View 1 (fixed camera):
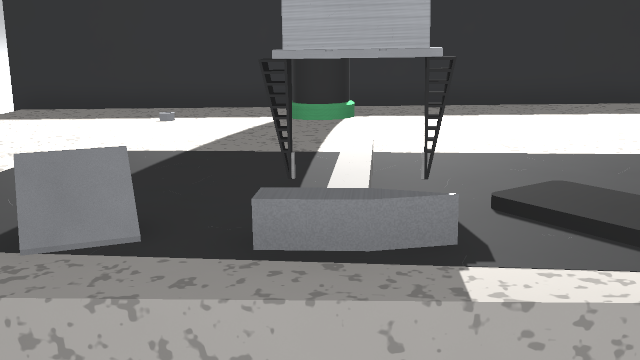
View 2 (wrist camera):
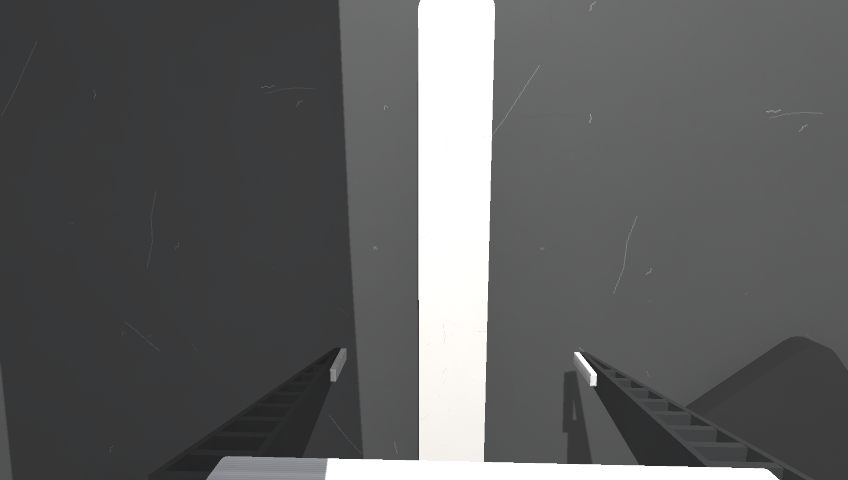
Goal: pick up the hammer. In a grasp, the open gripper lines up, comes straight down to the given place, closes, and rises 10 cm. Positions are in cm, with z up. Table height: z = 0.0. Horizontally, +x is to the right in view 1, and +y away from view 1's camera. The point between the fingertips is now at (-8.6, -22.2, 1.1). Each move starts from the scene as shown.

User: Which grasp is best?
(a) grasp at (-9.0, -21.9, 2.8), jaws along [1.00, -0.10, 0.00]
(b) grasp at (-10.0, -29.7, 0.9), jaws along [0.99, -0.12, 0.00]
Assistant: (b)
